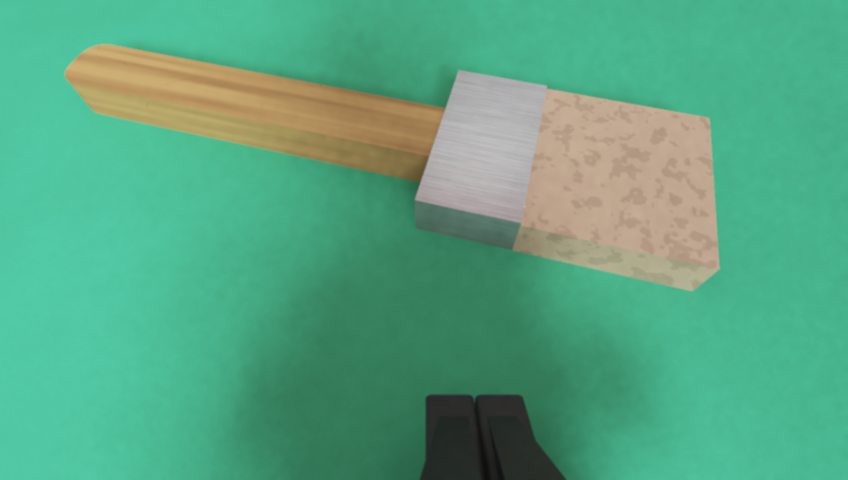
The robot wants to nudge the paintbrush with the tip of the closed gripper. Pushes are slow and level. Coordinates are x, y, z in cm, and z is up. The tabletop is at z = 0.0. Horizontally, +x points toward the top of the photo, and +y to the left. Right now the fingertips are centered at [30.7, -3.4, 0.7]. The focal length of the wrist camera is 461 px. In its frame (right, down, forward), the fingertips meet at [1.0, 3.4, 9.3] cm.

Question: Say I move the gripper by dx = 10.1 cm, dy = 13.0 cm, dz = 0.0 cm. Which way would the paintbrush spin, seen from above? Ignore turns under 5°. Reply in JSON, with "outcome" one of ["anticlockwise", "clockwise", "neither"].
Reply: {"outcome": "neither"}

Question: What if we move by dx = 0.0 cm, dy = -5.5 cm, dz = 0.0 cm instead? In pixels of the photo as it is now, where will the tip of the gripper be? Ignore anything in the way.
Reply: [748, 408]
